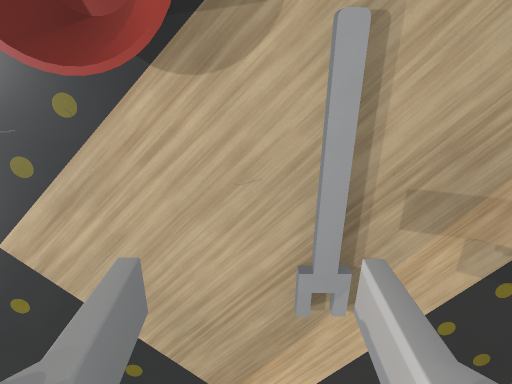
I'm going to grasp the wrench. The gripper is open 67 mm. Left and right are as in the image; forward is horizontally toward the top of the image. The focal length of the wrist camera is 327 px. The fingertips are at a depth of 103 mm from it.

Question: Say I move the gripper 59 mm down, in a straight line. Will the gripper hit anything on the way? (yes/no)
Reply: no

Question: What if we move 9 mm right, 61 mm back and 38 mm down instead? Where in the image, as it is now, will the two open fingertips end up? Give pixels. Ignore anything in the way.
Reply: (202, 335) and (338, 335)

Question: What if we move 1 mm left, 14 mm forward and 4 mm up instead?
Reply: (131, 257) and (365, 258)

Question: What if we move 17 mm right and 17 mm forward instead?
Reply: (193, 239) and (421, 241)

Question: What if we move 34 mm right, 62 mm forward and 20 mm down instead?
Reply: (252, 70) and (478, 73)

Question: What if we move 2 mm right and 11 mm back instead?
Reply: (154, 313) and (359, 314)

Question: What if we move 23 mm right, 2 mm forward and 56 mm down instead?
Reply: (229, 202) and (372, 203)

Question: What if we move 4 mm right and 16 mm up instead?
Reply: (141, 325) and (389, 325)
